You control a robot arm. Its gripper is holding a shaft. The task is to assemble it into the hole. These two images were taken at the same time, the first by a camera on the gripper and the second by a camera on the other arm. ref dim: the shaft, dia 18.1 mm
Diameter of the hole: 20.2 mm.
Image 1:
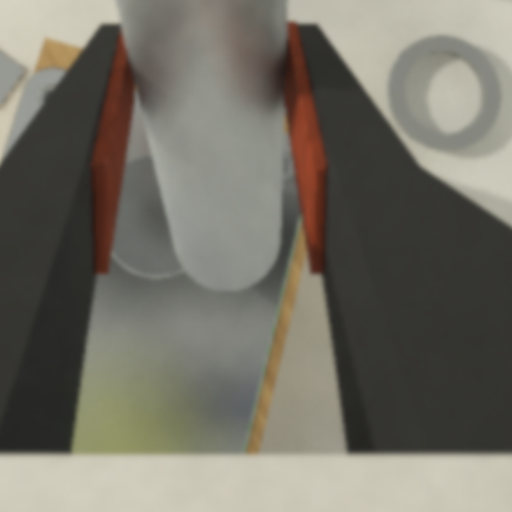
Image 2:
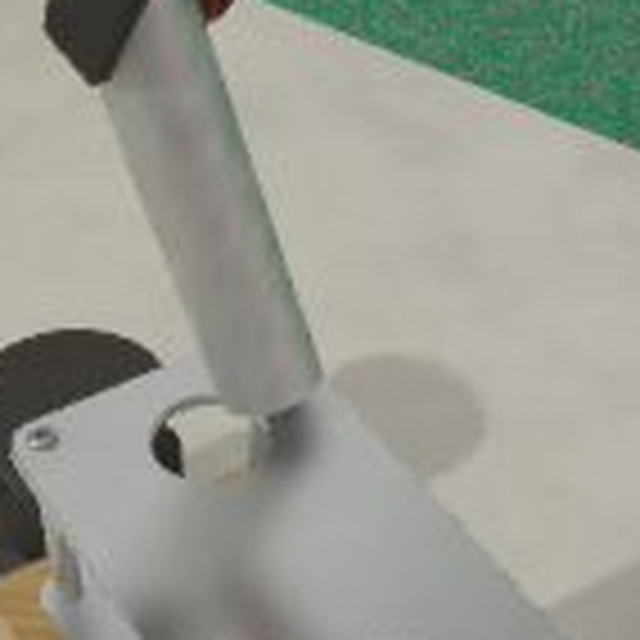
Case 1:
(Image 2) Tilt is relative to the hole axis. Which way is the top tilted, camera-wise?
Away from the camera.

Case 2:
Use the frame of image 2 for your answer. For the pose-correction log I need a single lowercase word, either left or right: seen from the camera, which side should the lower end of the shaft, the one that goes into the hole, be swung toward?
left

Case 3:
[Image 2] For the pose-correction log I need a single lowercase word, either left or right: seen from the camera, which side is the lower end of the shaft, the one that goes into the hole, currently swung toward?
right

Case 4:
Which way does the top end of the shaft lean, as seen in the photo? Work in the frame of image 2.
Left

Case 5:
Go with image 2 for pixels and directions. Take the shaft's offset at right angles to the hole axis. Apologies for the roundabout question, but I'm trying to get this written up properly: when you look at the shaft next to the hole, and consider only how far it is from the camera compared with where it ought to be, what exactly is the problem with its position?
It's too far from the camera

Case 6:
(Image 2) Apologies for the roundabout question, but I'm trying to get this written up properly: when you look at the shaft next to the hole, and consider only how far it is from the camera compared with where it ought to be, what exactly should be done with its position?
Move it closer to the camera

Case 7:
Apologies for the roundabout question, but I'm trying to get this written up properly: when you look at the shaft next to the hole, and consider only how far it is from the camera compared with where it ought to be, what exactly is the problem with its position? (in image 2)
It's too far from the camera

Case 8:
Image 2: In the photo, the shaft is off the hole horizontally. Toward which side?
The right side
